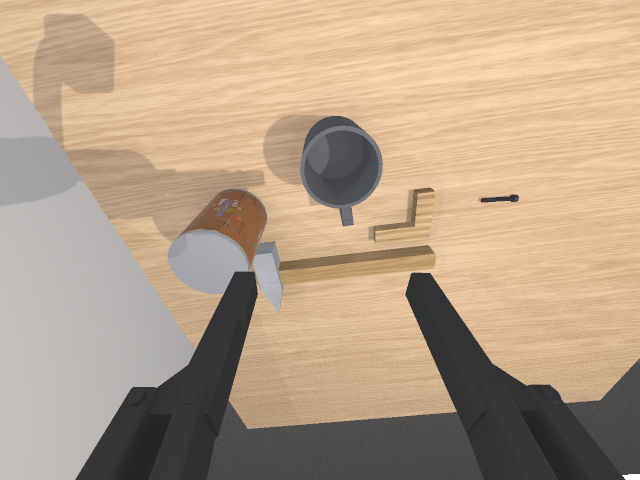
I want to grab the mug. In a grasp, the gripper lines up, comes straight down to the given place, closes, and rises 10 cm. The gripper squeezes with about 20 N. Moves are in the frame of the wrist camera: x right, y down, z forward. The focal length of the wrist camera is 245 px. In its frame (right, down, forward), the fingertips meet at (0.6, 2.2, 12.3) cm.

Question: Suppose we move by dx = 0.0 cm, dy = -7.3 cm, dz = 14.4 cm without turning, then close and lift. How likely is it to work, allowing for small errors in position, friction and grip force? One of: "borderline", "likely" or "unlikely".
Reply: likely
